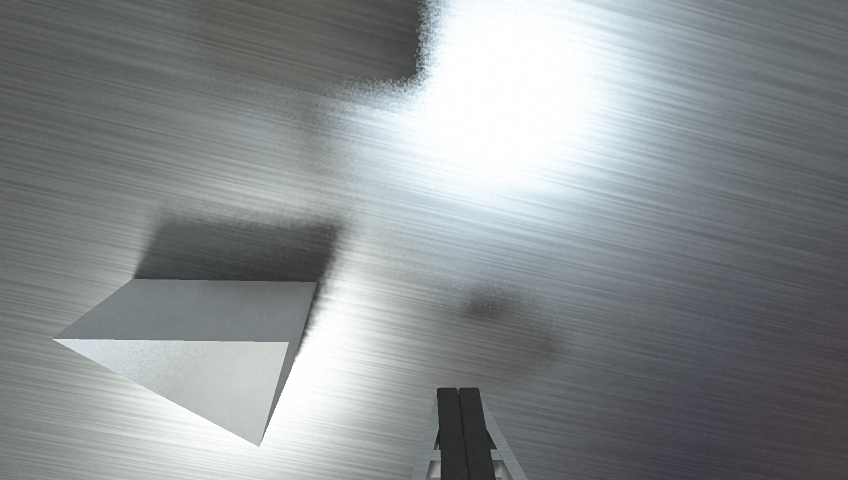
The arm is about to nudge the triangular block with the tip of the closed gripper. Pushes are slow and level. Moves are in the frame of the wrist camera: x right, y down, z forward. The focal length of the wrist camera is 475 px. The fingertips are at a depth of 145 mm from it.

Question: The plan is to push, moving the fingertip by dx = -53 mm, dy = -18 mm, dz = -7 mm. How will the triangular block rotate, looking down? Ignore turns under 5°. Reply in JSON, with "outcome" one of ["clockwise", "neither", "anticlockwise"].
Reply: {"outcome": "anticlockwise"}

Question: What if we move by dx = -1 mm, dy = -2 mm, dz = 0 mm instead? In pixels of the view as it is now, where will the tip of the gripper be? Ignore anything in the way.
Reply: (454, 390)

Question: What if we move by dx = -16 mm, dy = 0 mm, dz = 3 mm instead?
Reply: (405, 393)

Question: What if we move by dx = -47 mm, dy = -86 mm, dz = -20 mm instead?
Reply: (282, 92)
